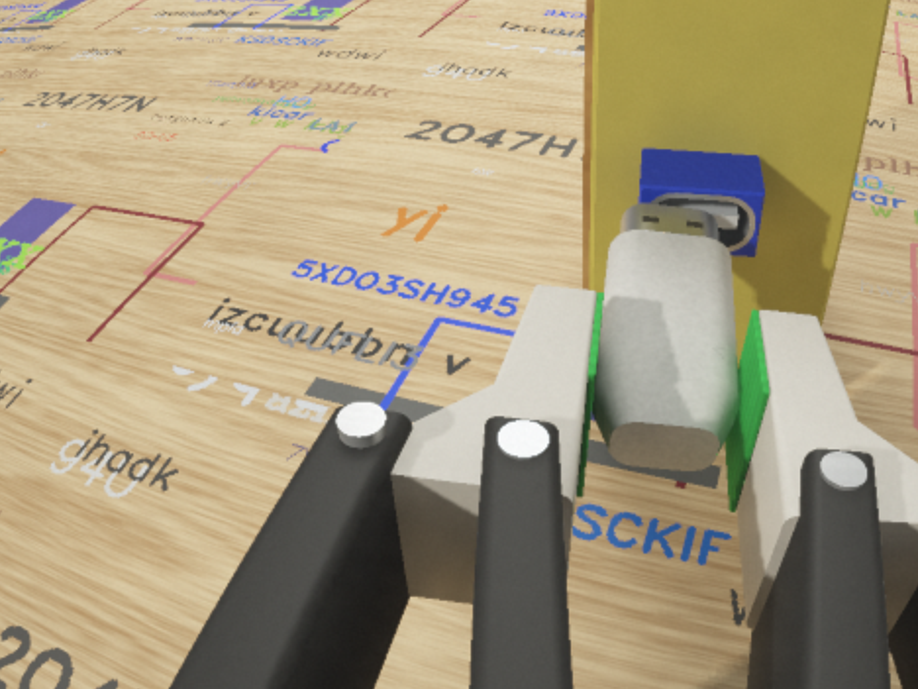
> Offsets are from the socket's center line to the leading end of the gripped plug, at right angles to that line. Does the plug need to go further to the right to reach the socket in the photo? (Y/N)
Y

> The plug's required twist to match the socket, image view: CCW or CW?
CCW

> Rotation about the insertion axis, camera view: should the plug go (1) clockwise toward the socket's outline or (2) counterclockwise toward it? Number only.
2

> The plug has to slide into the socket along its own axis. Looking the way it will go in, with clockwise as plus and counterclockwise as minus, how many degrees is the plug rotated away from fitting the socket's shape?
+4.0°

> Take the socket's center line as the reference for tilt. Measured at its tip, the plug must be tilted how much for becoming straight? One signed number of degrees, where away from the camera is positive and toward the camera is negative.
+4.0°

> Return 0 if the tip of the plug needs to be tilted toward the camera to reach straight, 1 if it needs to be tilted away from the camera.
1
